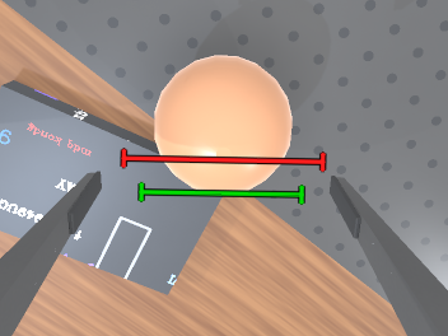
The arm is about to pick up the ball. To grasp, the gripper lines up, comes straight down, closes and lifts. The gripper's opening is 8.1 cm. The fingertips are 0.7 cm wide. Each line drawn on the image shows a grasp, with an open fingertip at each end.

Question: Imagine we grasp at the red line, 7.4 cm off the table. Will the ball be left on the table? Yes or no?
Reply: Yes
